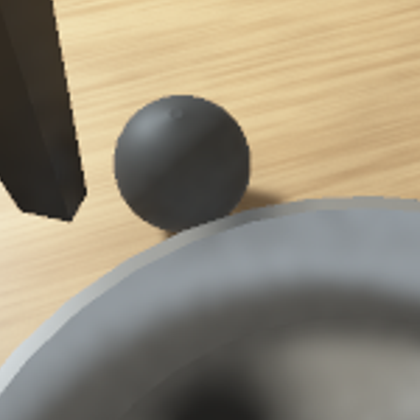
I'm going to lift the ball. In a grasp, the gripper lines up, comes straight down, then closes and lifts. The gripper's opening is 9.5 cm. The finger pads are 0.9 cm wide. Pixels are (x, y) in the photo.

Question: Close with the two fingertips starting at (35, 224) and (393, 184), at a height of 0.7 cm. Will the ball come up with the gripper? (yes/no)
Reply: yes
